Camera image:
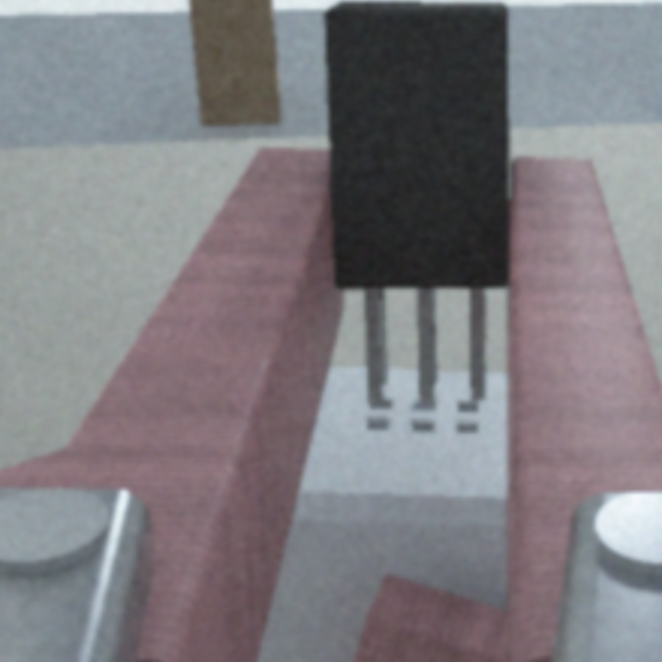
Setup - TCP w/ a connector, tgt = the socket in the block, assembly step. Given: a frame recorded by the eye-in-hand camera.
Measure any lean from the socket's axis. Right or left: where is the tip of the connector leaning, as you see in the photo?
right
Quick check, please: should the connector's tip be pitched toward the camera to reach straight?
No
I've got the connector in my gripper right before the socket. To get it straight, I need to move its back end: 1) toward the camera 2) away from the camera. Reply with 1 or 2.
1
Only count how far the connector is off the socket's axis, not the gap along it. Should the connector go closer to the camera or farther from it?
Farther
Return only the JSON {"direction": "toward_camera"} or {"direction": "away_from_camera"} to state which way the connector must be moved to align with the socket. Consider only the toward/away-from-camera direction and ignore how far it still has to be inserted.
{"direction": "away_from_camera"}
